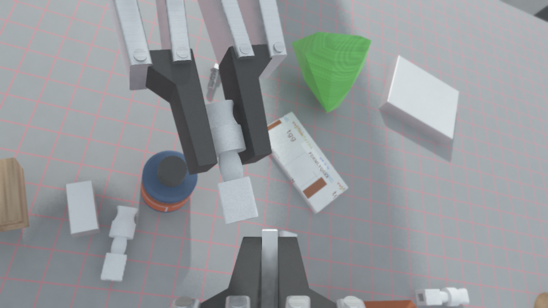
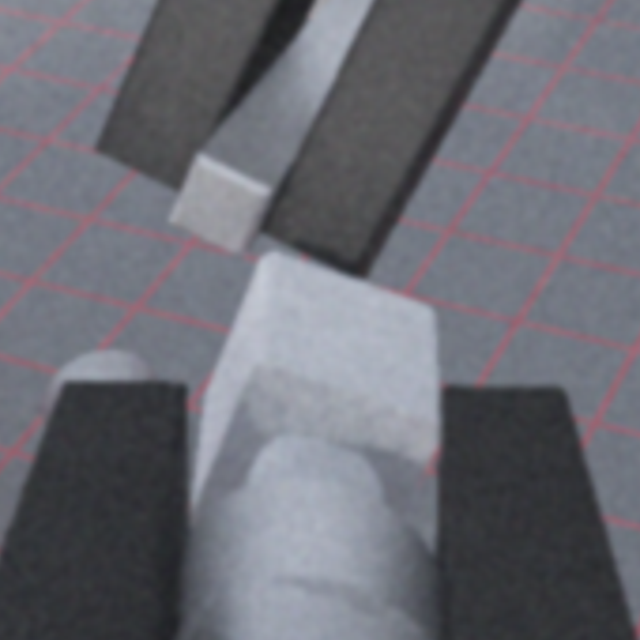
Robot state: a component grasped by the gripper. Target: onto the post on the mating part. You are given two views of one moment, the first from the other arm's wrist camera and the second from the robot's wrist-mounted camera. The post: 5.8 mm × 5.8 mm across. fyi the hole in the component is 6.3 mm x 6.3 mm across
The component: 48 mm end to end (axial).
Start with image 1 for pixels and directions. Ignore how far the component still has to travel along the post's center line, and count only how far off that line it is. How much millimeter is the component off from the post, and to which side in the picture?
10.6 mm to the left
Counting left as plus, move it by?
-10.6 mm
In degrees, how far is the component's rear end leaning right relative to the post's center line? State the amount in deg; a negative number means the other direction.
-13
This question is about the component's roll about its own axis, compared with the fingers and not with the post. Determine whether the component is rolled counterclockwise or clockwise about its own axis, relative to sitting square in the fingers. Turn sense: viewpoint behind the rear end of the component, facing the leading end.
Clockwise
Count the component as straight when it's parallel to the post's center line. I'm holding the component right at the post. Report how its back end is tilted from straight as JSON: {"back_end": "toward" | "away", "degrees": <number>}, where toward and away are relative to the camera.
{"back_end": "toward", "degrees": 2}
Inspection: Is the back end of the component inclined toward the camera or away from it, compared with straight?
The back end is inclined 2° toward the camera.
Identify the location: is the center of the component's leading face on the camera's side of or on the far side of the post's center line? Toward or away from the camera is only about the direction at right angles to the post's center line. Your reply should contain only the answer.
Far side
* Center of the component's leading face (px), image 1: [242, 220]
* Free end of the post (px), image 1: [269, 229]
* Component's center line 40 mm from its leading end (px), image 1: [221, 123]
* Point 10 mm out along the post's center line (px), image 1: [269, 202]
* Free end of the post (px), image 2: [218, 208]
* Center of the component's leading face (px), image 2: [319, 354]
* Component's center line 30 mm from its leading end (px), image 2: [310, 604]
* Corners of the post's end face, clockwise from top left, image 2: [199, 163], [262, 195], [237, 253], [174, 222]
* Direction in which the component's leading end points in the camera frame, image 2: [0.01, -0.30, 0.96]
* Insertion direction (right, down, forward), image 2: [0.24, -0.25, 0.94]
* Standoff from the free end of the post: 3.4 mm
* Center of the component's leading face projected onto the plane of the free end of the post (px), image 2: [331, 334]
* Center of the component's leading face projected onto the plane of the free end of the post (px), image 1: [242, 228]
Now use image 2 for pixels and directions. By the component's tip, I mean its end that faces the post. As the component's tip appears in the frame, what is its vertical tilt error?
Tip tilted up
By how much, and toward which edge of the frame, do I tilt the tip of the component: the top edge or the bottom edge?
3° toward the bottom edge
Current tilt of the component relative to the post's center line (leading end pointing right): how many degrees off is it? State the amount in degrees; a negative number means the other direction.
-13
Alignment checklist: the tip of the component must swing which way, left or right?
right
